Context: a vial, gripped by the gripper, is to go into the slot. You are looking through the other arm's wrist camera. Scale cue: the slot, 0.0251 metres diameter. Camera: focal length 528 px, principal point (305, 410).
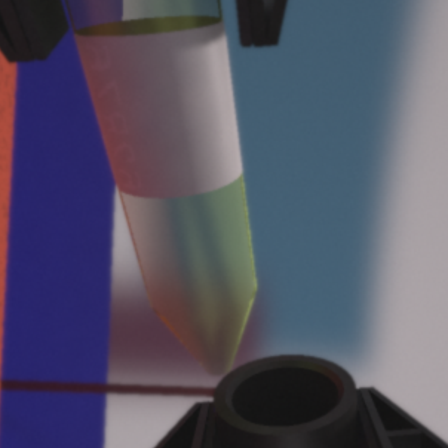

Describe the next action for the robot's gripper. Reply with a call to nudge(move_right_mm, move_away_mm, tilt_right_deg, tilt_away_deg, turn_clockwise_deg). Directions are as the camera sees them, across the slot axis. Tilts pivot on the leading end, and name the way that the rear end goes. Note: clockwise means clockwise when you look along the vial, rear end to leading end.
nudge(14.6, -6.4, 1, 6, 0)

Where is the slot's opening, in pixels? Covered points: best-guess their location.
(284, 390)

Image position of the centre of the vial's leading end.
(218, 368)

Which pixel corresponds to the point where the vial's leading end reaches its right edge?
(230, 367)

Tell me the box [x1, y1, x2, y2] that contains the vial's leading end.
[206, 361, 230, 376]

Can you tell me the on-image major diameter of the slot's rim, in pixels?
107 px

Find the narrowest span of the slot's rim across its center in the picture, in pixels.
59 px

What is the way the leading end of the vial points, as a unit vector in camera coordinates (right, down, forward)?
[0.05, 0.74, 0.67]

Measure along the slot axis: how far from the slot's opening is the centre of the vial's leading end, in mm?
4.1 mm

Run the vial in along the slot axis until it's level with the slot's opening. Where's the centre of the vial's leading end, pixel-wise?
(221, 383)

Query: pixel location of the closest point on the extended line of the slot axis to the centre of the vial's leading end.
(283, 375)

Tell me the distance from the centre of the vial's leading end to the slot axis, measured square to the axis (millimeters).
16.0 mm
